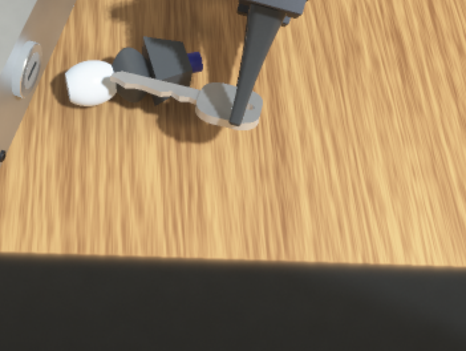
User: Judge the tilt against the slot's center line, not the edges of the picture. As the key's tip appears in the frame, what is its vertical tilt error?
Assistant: Tip tilted down
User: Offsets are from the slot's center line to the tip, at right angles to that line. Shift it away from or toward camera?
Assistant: Toward
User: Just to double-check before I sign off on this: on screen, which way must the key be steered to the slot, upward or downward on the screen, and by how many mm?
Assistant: Downward, 5.4 mm
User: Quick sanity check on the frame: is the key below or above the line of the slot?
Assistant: Above
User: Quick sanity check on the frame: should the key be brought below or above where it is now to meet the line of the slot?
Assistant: Below
